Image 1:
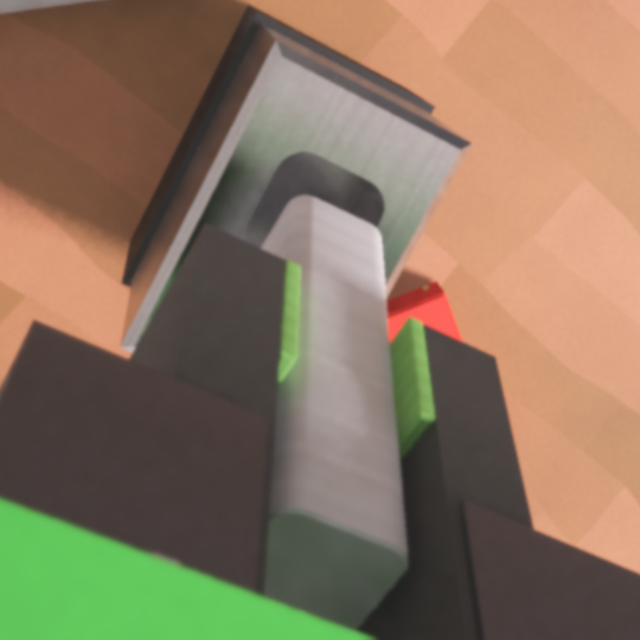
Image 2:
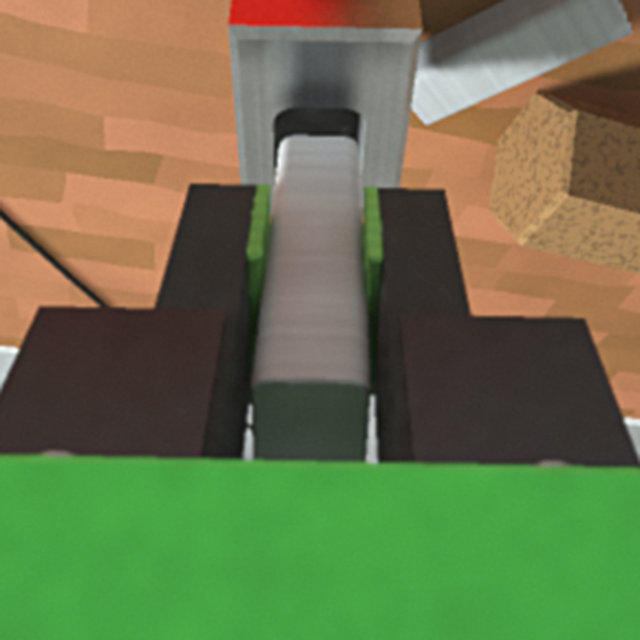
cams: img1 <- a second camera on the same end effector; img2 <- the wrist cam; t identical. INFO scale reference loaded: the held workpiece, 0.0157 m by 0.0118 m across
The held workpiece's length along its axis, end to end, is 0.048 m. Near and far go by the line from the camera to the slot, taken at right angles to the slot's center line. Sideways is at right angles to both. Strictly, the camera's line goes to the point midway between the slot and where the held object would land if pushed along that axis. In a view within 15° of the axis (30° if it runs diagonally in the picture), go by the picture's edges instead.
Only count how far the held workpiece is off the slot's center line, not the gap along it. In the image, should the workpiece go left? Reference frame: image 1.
No
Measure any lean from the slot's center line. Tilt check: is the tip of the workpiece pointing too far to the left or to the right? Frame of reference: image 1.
right
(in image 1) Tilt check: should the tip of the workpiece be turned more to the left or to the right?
left
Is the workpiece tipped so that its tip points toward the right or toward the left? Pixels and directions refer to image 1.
Its tip points toward the right.
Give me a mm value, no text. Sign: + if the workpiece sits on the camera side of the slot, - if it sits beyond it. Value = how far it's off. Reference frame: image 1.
-0.9
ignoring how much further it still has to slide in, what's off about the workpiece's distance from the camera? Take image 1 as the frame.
it's too far
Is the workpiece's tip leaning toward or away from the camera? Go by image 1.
It's leaning toward the camera.
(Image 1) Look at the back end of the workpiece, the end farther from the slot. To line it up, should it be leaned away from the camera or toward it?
Toward it
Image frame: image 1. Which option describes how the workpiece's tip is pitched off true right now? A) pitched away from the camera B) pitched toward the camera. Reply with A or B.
B
